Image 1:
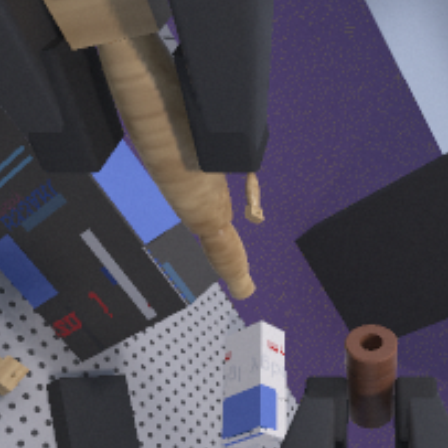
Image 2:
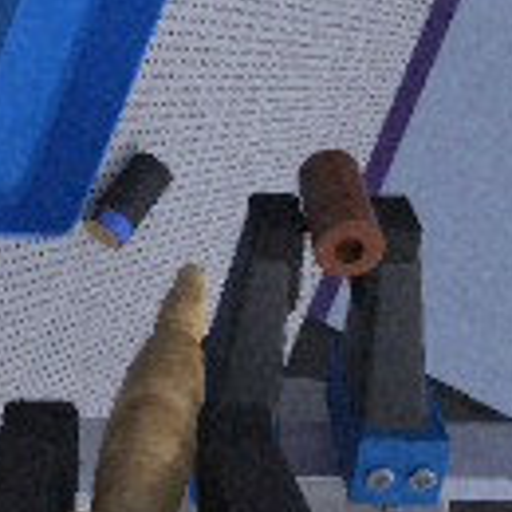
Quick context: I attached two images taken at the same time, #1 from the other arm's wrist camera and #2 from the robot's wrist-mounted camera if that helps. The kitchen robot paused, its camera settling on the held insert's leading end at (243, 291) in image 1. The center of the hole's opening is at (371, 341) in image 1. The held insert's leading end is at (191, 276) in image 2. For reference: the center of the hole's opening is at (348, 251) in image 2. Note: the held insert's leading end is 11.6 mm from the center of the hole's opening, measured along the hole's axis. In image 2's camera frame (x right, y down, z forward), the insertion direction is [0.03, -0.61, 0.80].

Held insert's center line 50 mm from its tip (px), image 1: (123, 32)
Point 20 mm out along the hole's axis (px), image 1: (371, 268)
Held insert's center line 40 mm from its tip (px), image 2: (142, 473)
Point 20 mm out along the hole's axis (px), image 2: (370, 329)
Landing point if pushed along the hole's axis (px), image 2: (189, 233)
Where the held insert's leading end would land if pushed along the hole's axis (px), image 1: (251, 331)
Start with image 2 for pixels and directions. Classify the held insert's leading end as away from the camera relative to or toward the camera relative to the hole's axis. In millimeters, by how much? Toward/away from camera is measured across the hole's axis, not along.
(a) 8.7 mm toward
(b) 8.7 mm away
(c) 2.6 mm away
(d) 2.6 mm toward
a
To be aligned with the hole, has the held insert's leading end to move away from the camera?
Yes
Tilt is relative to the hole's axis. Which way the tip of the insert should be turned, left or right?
It should be turned to the left.
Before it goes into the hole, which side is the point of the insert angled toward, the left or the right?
It's angled toward the right.
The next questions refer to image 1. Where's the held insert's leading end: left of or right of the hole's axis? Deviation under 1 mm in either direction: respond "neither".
Left
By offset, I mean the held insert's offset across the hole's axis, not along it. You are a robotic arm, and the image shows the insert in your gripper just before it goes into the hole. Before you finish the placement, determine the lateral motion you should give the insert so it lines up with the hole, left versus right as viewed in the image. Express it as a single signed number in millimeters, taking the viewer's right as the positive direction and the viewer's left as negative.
+25.4 mm
